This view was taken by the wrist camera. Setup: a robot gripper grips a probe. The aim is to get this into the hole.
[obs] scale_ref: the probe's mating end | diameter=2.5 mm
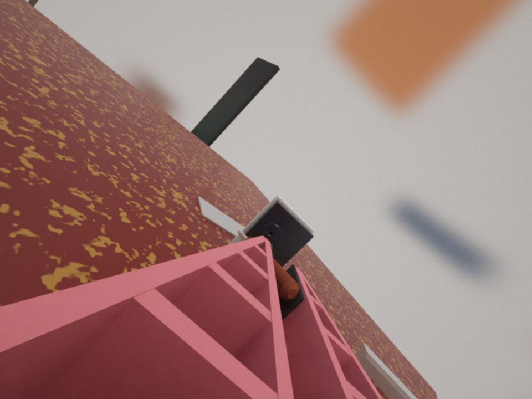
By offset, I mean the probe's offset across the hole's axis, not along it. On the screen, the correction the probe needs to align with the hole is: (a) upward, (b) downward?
(b) downward

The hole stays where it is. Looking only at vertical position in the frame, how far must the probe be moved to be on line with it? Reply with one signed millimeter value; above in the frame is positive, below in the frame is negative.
-17 mm

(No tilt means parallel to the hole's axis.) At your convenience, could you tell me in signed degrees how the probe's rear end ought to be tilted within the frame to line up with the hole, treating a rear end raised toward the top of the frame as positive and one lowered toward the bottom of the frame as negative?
+4°

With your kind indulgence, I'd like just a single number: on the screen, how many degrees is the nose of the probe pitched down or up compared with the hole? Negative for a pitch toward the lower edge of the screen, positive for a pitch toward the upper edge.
+4°

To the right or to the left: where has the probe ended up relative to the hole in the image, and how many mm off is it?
To the left, 18 mm

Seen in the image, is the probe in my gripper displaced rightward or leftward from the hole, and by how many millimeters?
Leftward, 18 mm

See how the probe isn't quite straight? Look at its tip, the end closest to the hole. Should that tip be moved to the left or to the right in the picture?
Right

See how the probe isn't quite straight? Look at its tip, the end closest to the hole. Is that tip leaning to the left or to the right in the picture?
Left
